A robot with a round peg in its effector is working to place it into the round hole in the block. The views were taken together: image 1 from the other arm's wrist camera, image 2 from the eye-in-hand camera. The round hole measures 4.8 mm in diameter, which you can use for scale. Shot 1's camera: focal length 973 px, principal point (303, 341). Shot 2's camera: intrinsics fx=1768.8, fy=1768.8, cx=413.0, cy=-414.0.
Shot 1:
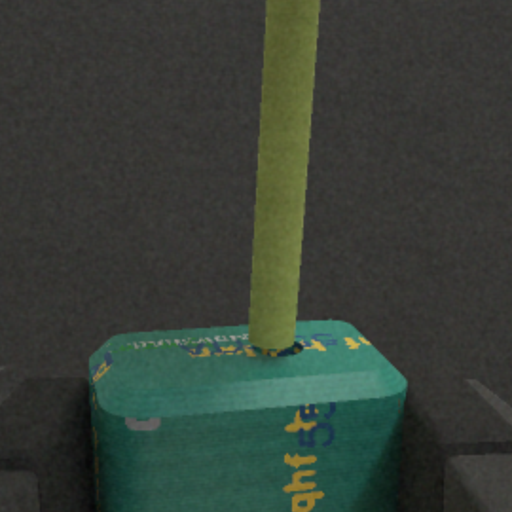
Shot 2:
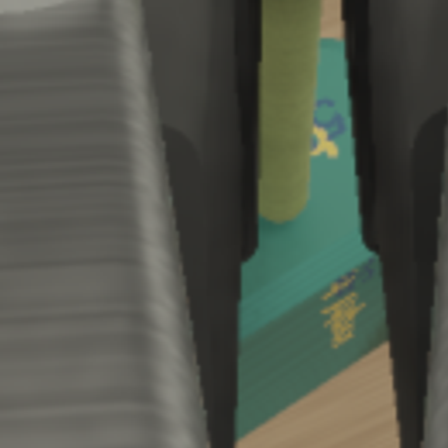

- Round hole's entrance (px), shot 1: (278, 347)
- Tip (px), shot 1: (271, 340)
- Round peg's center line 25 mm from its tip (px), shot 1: (289, 52)
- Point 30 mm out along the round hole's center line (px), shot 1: (287, 8)
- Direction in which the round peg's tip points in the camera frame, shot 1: [-0.07, 0.92, 0.37]
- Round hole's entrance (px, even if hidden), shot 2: (278, 164)
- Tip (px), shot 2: (279, 193)
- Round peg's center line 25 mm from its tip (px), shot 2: (286, 40)
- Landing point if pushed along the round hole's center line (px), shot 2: (280, 203)
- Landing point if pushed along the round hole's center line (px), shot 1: (270, 358)
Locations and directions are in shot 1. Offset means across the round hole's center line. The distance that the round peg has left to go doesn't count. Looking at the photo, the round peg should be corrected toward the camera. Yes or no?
No
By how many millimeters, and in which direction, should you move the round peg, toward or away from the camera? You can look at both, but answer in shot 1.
2.9 mm away from the camera
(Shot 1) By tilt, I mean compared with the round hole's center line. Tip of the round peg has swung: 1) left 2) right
1
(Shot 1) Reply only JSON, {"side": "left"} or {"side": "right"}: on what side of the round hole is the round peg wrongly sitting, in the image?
{"side": "left"}
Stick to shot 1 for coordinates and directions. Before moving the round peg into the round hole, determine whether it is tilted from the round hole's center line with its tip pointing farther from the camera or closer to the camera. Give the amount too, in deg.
Farther, 2°
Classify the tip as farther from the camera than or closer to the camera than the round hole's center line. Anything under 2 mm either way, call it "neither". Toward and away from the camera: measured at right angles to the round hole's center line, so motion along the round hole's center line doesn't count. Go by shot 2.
Closer
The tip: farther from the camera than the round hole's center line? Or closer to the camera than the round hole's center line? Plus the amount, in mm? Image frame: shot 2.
Closer, 3.0 mm
